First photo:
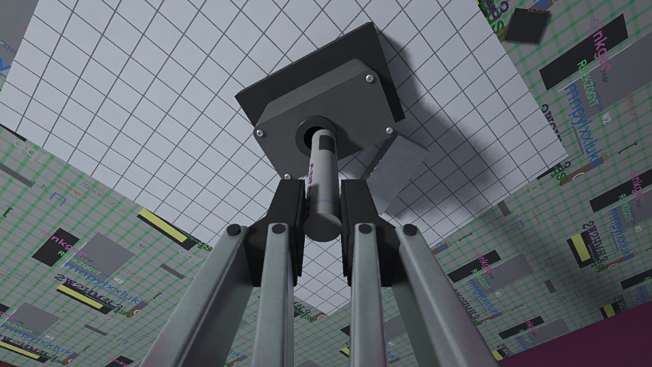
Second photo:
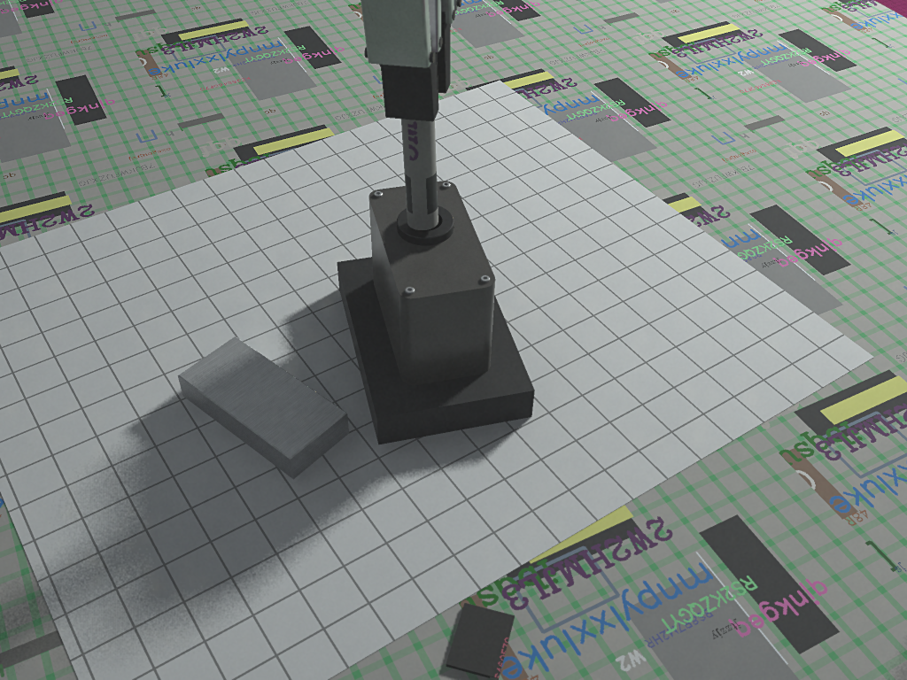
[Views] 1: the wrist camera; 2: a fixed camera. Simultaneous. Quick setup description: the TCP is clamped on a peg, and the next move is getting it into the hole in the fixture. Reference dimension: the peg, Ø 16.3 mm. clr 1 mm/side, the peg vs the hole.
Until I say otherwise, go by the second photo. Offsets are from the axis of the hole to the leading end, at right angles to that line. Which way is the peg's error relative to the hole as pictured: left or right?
Left
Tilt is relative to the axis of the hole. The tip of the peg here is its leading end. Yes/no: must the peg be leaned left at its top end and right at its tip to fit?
no
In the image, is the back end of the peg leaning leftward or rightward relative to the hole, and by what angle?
Leftward, 2°
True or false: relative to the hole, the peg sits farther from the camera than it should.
False
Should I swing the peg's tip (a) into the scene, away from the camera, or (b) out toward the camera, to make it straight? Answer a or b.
a
